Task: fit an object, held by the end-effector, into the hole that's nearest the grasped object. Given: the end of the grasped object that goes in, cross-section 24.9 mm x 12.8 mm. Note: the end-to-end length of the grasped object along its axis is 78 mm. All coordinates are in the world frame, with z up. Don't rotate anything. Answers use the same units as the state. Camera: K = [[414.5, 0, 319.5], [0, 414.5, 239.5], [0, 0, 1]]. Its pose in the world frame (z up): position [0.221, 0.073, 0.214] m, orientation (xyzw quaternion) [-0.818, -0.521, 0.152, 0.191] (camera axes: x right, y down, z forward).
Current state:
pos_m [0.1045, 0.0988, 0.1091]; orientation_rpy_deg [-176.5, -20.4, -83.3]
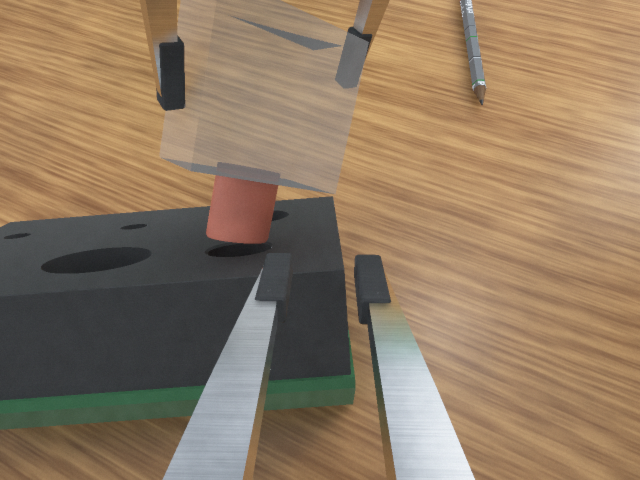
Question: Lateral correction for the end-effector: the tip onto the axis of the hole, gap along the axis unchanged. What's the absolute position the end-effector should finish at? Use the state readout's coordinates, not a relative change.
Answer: [0.0976, 0.0992, 0.1038]
